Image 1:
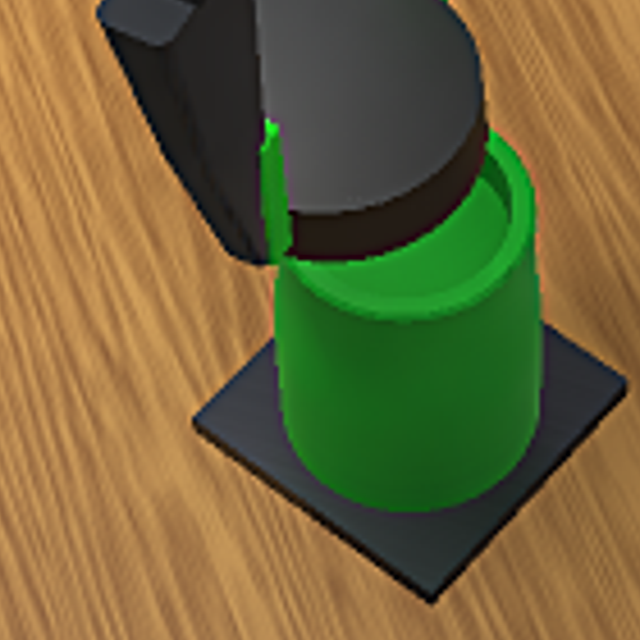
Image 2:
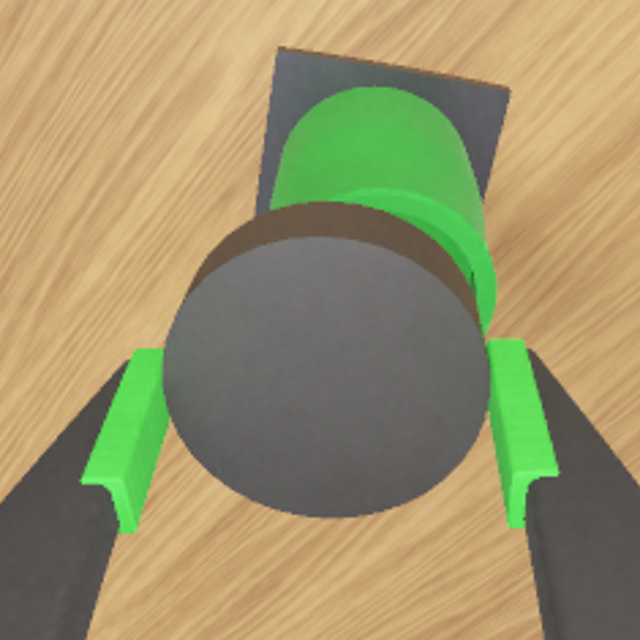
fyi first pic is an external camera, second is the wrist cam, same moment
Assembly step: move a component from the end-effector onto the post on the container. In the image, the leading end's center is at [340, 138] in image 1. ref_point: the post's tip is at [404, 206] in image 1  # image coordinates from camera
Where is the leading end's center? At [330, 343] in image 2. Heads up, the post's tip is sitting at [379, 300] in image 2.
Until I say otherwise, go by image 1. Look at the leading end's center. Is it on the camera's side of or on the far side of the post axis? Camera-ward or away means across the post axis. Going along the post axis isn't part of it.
camera's side
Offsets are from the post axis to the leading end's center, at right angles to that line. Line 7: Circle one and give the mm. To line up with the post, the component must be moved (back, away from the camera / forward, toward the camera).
Back, away from the camera, 4 mm
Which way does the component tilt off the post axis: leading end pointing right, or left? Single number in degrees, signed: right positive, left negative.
3.8
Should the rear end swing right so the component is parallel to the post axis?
yes
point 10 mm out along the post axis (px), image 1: [403, 177]
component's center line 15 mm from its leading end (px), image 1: [332, 91]
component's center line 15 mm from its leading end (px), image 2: [324, 386]
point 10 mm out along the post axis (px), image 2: [380, 323]
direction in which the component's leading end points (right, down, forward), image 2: [0.06, -0.54, 0.84]
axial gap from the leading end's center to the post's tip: 30 mm
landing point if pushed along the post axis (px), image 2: [334, 269]
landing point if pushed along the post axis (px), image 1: [345, 226]
